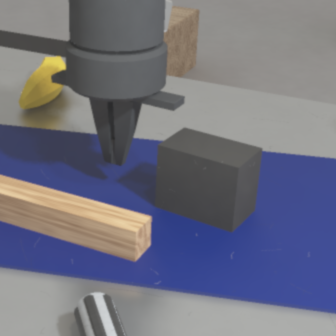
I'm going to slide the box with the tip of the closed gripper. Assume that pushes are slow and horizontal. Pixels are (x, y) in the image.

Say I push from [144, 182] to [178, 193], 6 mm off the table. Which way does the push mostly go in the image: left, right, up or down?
right

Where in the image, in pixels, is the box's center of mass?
[207, 178]

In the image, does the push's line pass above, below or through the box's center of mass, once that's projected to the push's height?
Through it

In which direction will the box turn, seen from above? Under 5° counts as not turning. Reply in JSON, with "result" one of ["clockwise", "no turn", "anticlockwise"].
{"result": "no turn"}
